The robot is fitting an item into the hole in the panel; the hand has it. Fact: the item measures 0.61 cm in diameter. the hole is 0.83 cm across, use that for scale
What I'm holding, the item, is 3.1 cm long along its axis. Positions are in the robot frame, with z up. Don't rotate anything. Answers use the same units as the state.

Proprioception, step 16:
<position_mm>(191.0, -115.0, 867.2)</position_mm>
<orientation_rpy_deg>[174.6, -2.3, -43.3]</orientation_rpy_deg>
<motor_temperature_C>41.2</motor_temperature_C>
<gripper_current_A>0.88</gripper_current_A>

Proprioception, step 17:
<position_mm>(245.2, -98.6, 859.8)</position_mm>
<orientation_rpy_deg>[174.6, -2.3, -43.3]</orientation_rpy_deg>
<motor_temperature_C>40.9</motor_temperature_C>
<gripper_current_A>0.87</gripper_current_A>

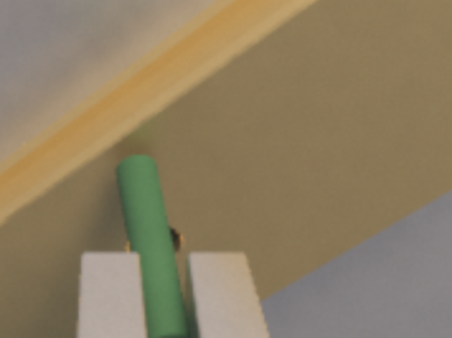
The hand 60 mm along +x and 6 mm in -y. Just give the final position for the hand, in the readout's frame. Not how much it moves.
(305.2, -104.6, 859.8)

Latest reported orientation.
[174.6, -2.3, -43.3]

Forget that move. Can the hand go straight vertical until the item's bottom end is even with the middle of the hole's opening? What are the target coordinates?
(245.2, -98.6, 858.3)

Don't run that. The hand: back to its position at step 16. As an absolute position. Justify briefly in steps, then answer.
Now at (245.2, -98.6, 859.8)
Move by (-54.2, -16.4, 7.4)
x: 245.2 - 54.2 = 191.0
y: -98.6 - 16.4 = -115.0
z: 859.8 + 7.4 = 867.2
=> (191.0, -115.0, 867.2)
